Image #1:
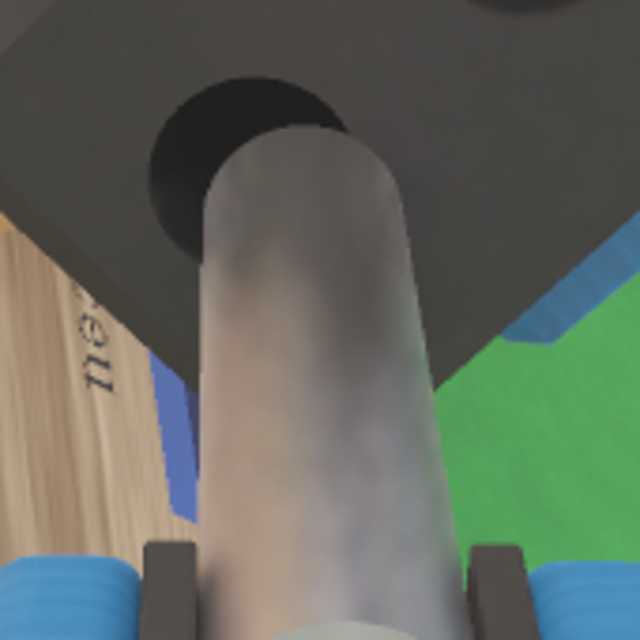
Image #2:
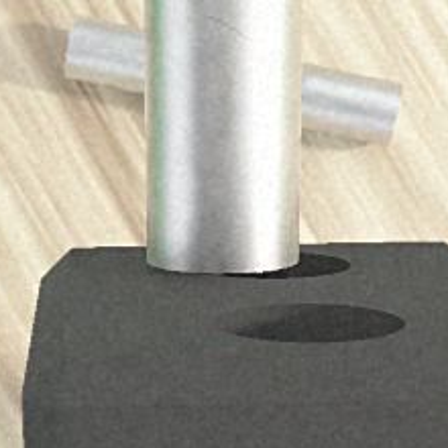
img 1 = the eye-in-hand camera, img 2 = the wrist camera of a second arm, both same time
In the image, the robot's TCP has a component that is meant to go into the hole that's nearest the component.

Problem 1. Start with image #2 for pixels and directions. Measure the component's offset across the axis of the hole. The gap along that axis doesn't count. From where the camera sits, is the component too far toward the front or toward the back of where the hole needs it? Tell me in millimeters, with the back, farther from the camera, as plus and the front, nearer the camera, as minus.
-0.7 mm
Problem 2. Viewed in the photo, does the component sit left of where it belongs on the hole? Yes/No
Yes
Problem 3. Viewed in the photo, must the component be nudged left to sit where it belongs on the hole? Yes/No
No
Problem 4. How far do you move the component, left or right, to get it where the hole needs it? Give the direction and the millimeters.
3.7 mm right
